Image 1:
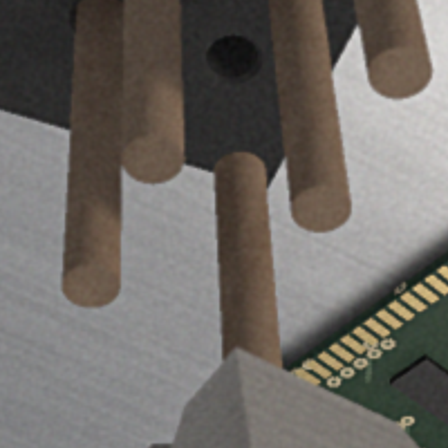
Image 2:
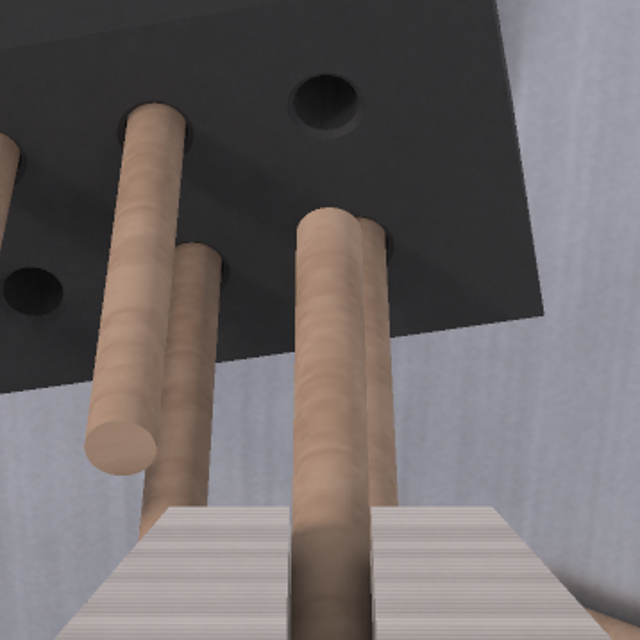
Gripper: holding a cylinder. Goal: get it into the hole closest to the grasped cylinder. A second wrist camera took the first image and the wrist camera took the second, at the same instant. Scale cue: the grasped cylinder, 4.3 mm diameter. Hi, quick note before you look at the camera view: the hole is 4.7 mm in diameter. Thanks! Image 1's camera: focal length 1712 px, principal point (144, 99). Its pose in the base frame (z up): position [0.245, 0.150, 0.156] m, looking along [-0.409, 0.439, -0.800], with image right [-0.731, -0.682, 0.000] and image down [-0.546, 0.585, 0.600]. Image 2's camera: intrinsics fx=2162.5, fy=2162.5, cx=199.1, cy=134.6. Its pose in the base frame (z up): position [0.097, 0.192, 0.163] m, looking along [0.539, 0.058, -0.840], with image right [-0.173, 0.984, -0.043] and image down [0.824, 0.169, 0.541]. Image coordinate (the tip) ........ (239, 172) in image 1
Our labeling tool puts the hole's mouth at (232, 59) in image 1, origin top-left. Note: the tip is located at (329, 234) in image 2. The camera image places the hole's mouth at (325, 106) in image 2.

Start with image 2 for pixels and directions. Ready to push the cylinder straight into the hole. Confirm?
Yes. It's lined up and straight, so push it straight in.
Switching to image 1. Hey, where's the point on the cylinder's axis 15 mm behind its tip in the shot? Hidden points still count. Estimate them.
(247, 297)
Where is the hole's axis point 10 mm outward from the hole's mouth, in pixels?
(237, 127)
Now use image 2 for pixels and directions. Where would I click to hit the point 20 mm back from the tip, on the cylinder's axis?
(330, 435)
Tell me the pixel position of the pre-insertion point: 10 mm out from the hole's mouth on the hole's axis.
(326, 184)
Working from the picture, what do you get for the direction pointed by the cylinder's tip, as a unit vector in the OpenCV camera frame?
[0.05, -0.55, 0.84]
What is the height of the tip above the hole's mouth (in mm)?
15.9
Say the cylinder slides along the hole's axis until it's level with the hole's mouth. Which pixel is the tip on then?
(327, 106)
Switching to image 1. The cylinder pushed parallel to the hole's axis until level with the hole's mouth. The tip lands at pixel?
(231, 60)
